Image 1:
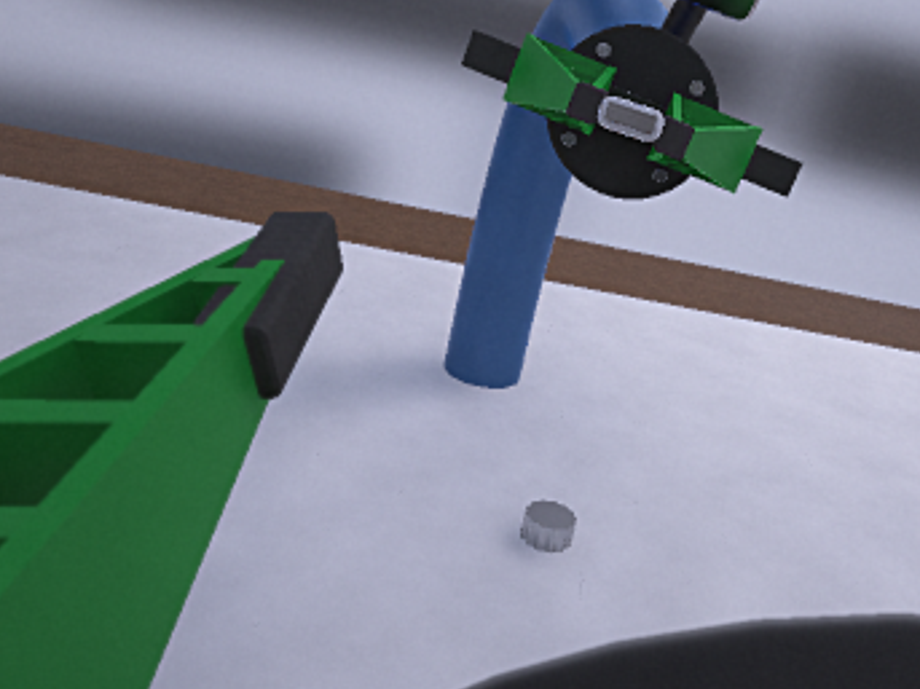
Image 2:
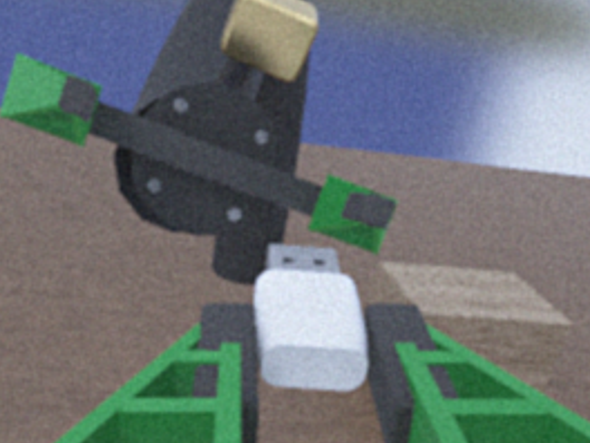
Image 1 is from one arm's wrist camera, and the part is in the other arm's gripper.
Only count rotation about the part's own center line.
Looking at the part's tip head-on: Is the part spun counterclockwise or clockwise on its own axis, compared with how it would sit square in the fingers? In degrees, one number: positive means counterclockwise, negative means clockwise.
4
